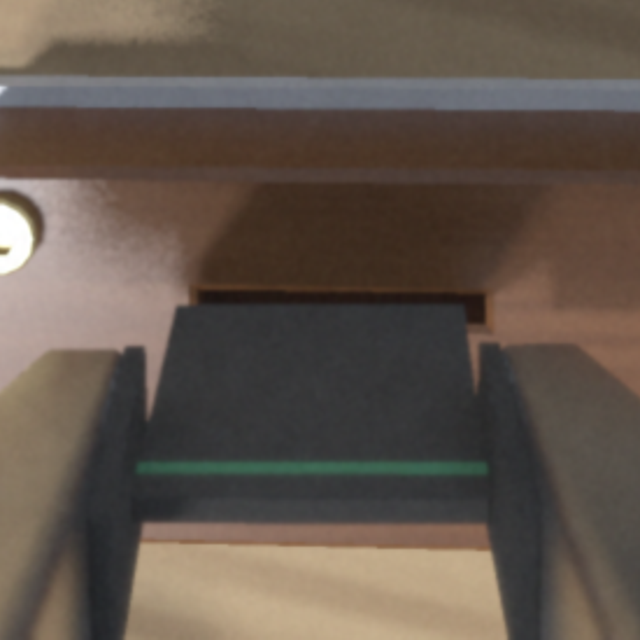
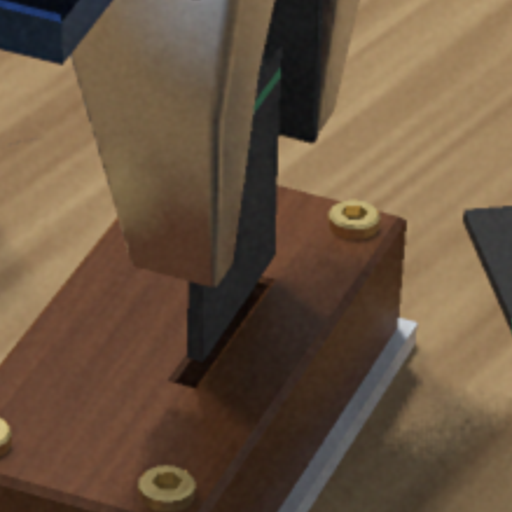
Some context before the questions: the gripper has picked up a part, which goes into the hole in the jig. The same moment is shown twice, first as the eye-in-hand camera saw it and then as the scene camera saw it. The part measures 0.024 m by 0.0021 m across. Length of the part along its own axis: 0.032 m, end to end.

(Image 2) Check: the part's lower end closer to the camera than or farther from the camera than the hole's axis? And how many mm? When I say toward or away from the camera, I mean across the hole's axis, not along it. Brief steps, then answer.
Image 2: leading end at [231, 307], hole at [222, 329]
Image 1: leading end at [319, 315], hole at [340, 309]
Let g be the gap along the axis, d the offset away from image 2's camera, and s the offset to the right in image 2
s ≈ 1.1 mm
In image 2 it looks 2.8 mm out along the axis: 0.81 g + 0.58 d = 2.8
In image 1 it looks -1.7 mm across the axis (right is positive): -0.89 d - 0.46 s = -1.7
Solving: g = 2.5 mm, d = 1.3 mm
Final answer: Farther, 1.3 mm
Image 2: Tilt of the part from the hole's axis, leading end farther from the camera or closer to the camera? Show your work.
Leading end at [231, 307]
10 mm back along its center line: [233, 242]
If it were straight, that would be at [234, 241]
The difference has a component of 1.5 px closer to the camera
At about 4.57 px/mm, that's 1.5 / 4.57 = 0.3 mm
Its rear end leans asin(0.3 / 10) = 2° that way, so its leading end points farther from the camera
Final answer: Farther
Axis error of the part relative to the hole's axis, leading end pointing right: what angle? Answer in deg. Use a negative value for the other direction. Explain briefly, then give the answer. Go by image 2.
Leading end at [231, 307]
10 mm back along its center line: [233, 242]
If it were straight, that would be at [234, 241]
The difference has a component of 1.5 px left
At about 8.1 px/mm, that's 1.5 / 8.1 = 0.2 mm
Its rear end leans asin(0.2 / 10) = 1° that way, so its leading end points right
Final answer: 1
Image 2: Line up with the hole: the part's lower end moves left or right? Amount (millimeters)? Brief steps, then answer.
Leading end at [231, 307], hole at [222, 329]
Gap along the axis ≈ 2.5 mm
Pushed straight in, it lands at [231, 323]
Its miss has a component of 8.5 px right
Scale that way ≈ 7.96 px/mm
Offset = 8.5 / 7.96 = 1.1 mm
Final answer: Left, 1.1 mm
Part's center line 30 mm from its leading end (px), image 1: [311, 496]
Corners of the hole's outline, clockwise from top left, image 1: [195, 291], [487, 295], [486, 327], [196, 323]
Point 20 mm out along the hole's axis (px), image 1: [328, 416]
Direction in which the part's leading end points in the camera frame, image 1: [0.03, -0.21, 0.98]
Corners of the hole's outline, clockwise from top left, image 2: [248, 275], [269, 280], [194, 385], [173, 379]
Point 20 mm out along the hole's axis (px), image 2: [228, 195]
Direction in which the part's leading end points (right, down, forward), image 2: [-0.03, 0.75, 0.66]
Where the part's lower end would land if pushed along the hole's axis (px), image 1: [321, 303]
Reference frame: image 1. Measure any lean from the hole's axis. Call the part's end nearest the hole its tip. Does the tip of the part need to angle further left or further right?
Further right
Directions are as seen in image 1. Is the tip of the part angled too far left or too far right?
Too far left
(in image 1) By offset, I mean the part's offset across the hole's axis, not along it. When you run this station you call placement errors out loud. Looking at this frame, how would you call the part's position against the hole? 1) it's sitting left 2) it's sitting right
1
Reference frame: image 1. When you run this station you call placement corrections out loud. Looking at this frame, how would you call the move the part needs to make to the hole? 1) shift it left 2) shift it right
2
